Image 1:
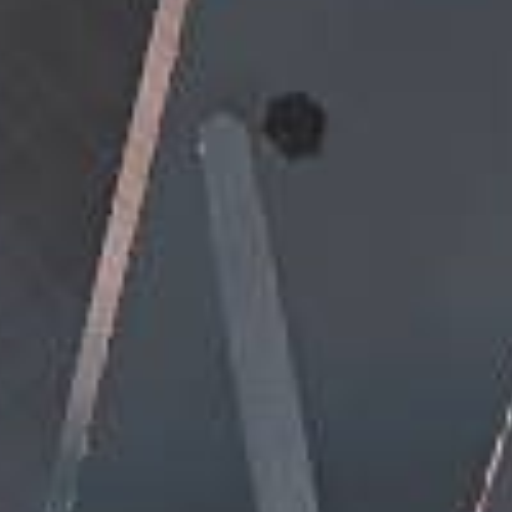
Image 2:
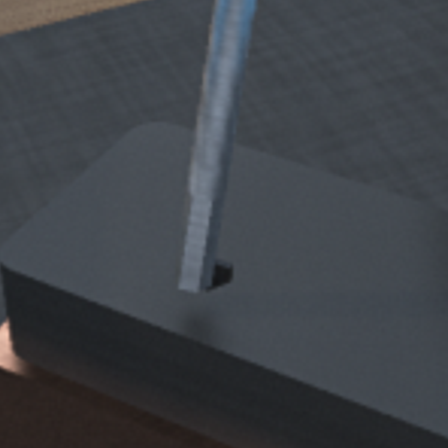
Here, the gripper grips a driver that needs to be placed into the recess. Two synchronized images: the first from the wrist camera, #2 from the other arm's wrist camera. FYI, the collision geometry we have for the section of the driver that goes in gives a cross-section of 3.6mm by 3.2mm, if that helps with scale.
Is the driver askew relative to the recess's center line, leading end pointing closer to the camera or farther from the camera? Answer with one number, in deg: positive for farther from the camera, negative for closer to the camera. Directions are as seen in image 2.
-6
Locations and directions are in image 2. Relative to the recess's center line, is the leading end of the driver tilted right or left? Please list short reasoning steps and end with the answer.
Leading end at [191, 283]
20 mm back along its center line: [221, 92]
If it were straight, that would be at [178, 103]
The difference has a component of 43.5 px right
At about 11.2 px/mm, that's 43.5 / 11.2 = 3.9 mm
Its back end leans asin(3.9 / 20) = 11° that way, so its leading end points left
Final answer: left
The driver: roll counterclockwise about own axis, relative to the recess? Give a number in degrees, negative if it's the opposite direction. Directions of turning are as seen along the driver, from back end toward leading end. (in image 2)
19
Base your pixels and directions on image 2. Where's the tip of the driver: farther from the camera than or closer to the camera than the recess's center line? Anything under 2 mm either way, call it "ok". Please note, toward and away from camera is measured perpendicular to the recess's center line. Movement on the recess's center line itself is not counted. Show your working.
Image 2: leading end at [191, 283], recess at [208, 273]
Image 1: leading end at [222, 136], recess at [294, 128]
Let g be the gap along the axis, d the offset away from image 2's camera, and s the offset to the right in image 2
s ≈ -1.7 mm
In image 2 it looks -0.8 mm out along the axis: 0.78 g + 0.62 d = -0.8
In image 1 it looks -4.7 mm across the axis (right is positive): 0.88 d + 0.47 s = -4.7
Solving: g = 2.5 mm, d = -4.4 mm
Final answer: closer
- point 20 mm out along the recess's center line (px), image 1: [278, 248]
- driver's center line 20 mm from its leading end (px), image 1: [251, 305]
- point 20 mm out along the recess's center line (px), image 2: [197, 97]
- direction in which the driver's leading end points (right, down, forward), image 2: [-0.14, 0.93, 0.35]
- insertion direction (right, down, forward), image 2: [0.05, 0.89, 0.45]
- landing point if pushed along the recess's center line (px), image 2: [193, 304]
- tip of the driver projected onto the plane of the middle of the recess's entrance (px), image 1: [225, 122]
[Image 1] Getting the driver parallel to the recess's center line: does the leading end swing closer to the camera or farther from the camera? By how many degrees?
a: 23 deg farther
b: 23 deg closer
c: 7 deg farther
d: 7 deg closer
c
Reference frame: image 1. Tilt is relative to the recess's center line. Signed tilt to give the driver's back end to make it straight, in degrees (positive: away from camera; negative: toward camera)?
-7°
